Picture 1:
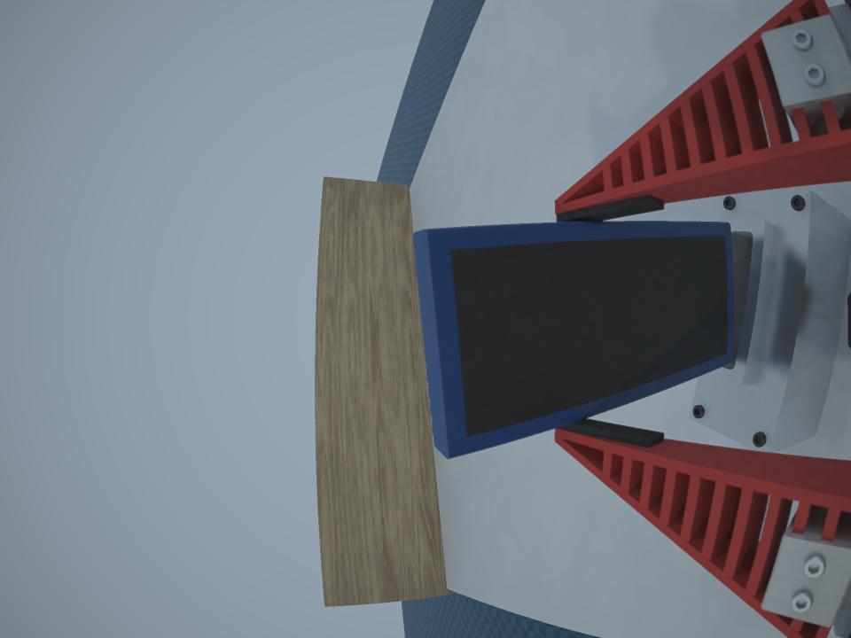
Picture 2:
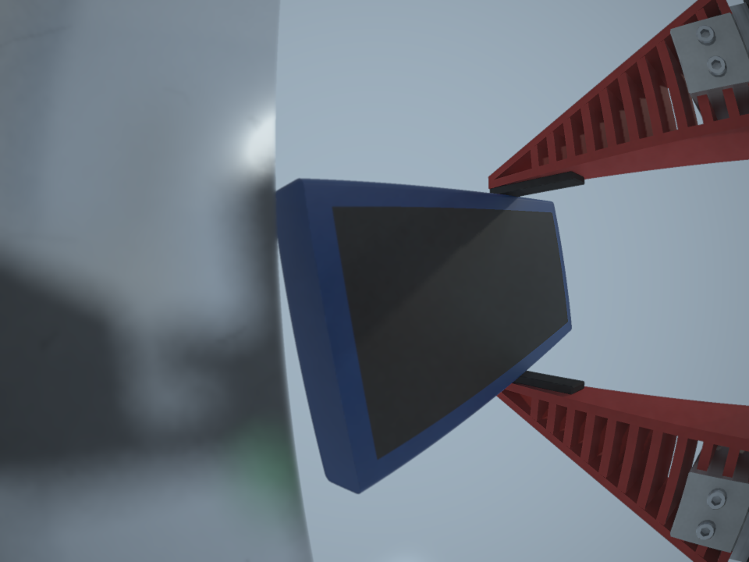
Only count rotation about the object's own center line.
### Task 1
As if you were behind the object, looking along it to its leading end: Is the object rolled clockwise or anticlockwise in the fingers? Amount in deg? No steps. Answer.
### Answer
clockwise, 5.7 degrees

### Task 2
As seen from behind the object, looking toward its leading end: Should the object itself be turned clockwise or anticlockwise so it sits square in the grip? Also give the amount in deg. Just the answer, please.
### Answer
anticlockwise, 5.7 degrees

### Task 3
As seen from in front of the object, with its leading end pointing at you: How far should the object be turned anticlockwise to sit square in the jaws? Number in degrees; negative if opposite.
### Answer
-5.7
